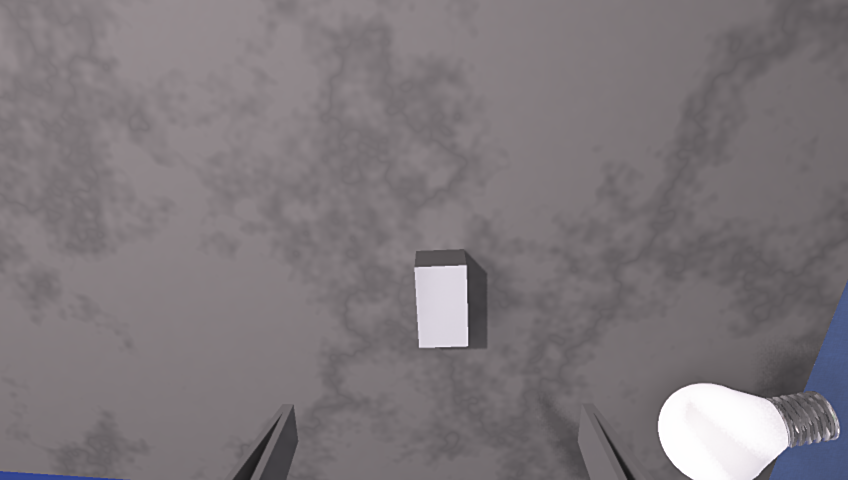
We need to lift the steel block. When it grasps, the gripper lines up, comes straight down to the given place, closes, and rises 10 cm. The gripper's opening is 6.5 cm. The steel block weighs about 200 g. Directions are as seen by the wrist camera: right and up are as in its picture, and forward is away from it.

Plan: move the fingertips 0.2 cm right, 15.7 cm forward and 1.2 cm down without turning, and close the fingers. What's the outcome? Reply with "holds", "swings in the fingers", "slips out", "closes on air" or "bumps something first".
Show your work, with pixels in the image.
Open fingertips: (372, 338) and (492, 338)
Their height above the table: 1.1 cm
Way in: clear.
The fingers overlap it by 1.1 cm from their tips.
Width at the pads: 2.5 cm
Once gripped, the pads press on it head-on.
Weight: about 200 g
Center of mass: (441, 298), 2.2 cm horizontally from the middle of where it's gripped
The pads can hold that.
Answer: holds
